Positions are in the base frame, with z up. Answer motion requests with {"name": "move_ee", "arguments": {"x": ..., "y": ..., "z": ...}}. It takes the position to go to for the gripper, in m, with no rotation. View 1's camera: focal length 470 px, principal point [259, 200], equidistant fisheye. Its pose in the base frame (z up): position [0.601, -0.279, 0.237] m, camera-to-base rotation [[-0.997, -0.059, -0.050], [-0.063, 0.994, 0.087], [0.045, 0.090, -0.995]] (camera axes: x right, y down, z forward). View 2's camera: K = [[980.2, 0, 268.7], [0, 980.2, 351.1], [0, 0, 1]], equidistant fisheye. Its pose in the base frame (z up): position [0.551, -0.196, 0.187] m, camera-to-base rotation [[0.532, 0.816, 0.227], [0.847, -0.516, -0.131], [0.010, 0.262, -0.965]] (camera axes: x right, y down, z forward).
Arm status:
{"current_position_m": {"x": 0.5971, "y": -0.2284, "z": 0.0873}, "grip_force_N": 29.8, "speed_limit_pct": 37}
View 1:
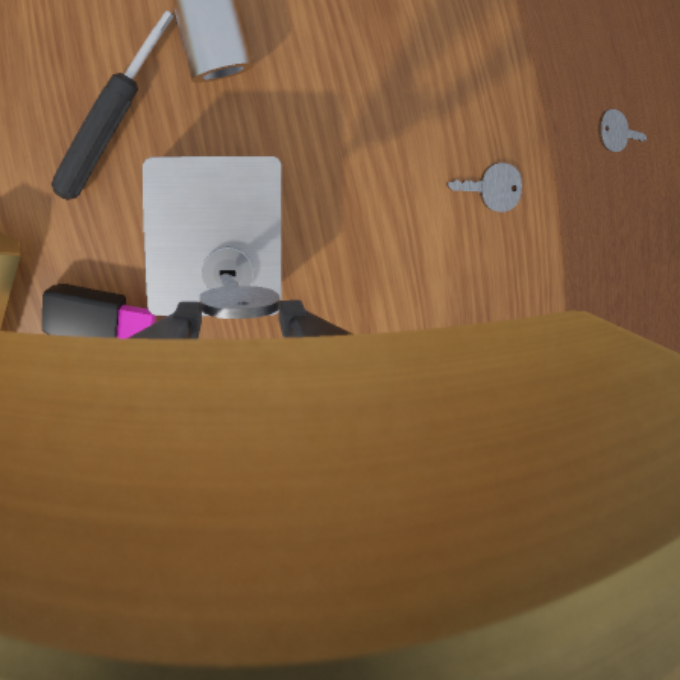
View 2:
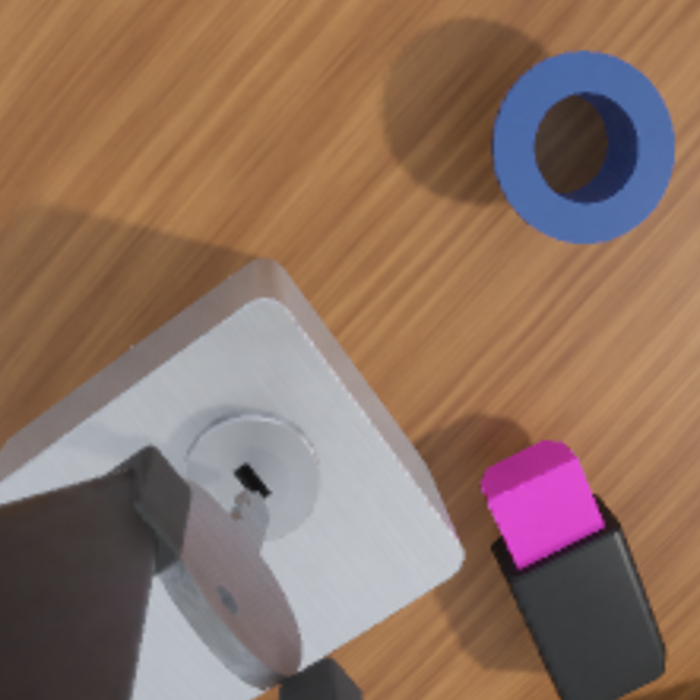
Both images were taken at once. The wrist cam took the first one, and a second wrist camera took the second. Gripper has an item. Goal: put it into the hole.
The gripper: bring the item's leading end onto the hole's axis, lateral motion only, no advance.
{"name": "move_ee", "arguments": {"x": 0.5966, "y": -0.2285, "z": 0.0873}}
